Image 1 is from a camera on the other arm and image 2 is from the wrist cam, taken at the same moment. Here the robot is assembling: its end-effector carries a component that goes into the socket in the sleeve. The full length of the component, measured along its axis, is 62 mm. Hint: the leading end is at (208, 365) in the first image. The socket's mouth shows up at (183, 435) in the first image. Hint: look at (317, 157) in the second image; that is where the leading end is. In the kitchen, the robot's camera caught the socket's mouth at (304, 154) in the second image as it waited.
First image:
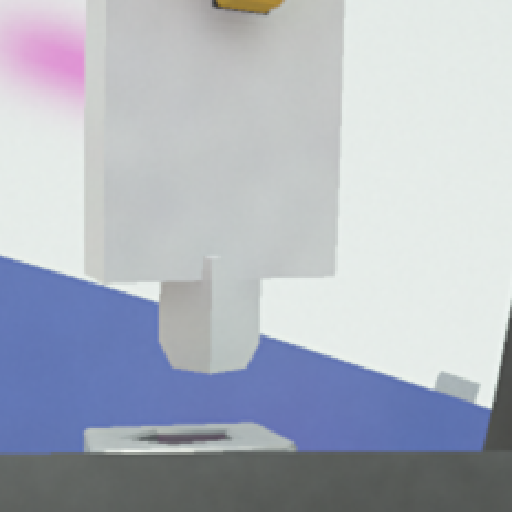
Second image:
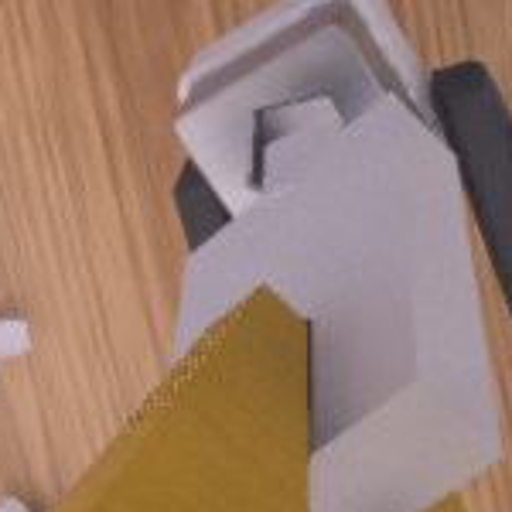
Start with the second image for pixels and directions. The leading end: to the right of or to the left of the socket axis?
right
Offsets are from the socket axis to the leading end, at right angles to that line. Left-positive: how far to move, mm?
1.6 mm
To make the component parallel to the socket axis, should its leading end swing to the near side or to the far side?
far side
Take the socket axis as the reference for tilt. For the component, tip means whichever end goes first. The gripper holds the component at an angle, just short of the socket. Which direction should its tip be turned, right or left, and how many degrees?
Right, 6.4 degrees
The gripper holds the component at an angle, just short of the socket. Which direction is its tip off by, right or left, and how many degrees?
Left, 6.4 degrees
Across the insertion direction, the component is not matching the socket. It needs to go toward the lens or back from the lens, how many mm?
Back from the lens, 3.5 mm.
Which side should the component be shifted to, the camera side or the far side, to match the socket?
The far side, 3.5 mm.
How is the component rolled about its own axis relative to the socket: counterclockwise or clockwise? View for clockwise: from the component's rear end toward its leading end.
counterclockwise
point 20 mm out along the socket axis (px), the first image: (181, 280)
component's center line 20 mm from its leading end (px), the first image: (211, 211)
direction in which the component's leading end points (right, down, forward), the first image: [-0.02, 0.95, 0.32]
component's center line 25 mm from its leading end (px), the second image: (317, 273)
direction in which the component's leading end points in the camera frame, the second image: [0.01, -0.57, 0.82]
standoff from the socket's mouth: 8.9 mm
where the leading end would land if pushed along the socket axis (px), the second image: (323, 131)
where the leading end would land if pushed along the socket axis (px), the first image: (209, 433)
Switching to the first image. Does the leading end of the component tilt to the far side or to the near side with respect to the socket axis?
far side
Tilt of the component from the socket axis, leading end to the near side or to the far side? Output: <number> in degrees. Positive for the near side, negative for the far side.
-9.0
